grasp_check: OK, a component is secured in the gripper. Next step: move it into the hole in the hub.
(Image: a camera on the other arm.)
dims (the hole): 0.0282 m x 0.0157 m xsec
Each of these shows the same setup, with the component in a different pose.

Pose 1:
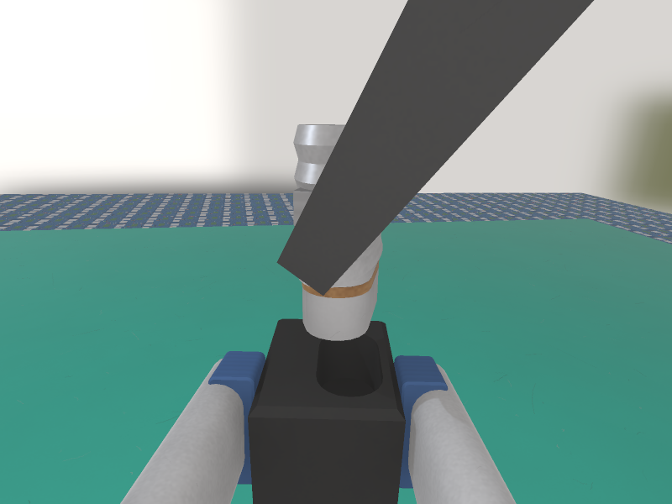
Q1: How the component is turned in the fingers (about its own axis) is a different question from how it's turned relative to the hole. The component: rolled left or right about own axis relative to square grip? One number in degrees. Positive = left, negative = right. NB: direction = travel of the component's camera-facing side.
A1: 0

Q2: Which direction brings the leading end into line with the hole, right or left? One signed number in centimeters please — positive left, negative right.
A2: -0.21

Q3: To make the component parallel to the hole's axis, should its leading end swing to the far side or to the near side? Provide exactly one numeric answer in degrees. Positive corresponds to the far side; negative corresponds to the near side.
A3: 1

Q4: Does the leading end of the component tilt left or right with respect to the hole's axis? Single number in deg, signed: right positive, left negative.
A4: 1

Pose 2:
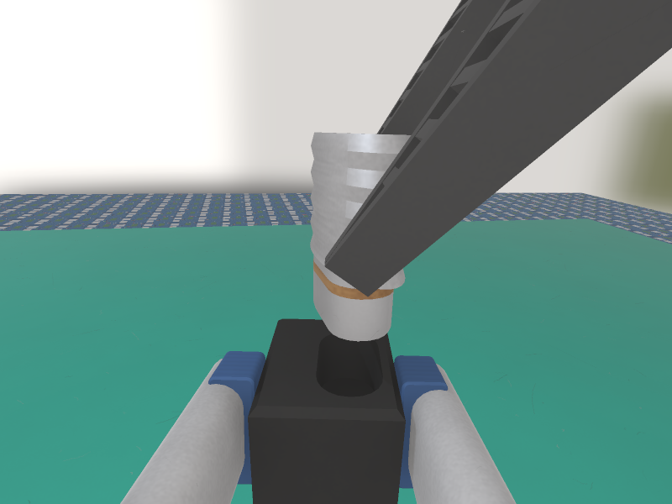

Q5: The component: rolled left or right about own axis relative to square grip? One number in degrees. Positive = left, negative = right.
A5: -17

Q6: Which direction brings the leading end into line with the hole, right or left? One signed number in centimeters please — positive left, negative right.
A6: -0.03

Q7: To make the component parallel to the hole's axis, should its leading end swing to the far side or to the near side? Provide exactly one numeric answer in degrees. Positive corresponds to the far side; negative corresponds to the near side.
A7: 2

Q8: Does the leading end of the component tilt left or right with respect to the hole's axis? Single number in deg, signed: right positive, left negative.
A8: 0

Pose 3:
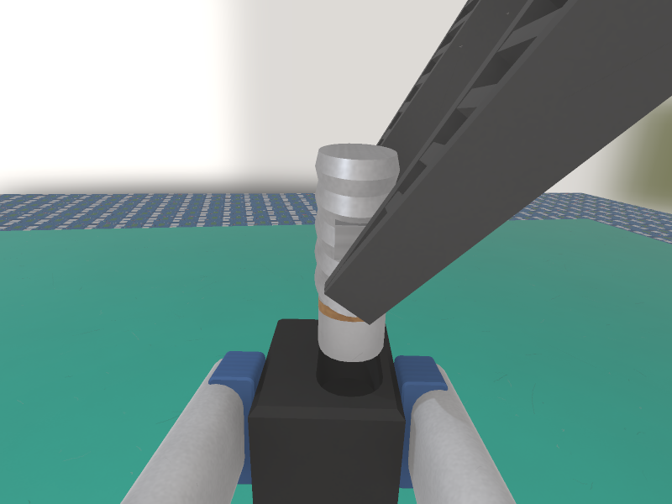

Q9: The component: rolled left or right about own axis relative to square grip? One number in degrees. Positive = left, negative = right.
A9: 0

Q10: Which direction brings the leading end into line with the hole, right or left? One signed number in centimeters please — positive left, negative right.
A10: 0.00

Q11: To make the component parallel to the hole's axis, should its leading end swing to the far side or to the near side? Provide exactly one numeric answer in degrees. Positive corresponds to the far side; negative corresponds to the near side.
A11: 0

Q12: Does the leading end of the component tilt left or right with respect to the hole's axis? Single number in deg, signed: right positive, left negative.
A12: 0

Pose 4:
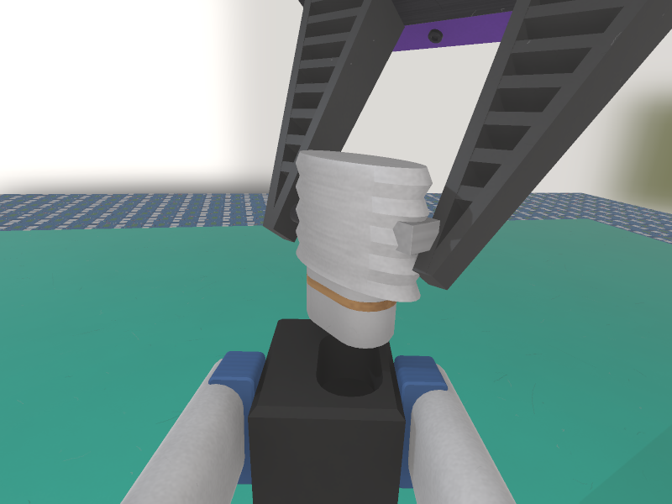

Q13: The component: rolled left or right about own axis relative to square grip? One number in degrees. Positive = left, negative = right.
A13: 11

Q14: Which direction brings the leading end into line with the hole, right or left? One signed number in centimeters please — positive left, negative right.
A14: -0.06

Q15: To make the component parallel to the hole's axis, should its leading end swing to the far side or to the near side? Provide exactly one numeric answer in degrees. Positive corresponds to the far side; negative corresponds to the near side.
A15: 0

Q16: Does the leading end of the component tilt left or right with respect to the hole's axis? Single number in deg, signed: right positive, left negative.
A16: 0

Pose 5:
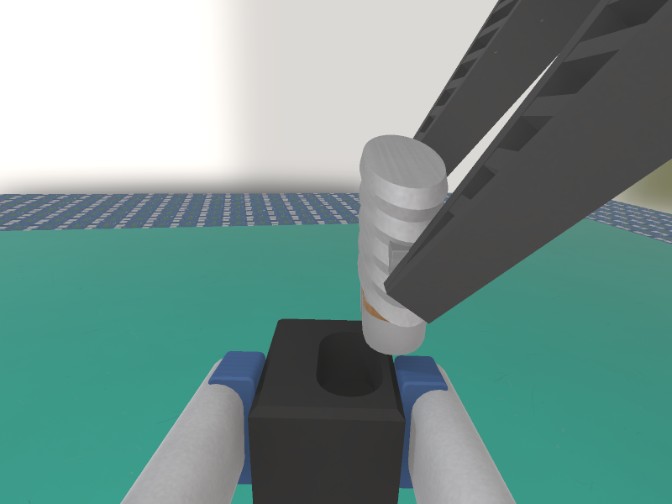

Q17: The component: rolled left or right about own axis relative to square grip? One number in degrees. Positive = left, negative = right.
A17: 0

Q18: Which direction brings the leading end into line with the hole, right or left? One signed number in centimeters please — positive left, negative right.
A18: 0.98

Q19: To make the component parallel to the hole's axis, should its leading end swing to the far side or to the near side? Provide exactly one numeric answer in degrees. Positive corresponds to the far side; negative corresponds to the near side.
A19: -10

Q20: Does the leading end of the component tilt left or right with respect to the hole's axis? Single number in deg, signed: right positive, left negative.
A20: 1
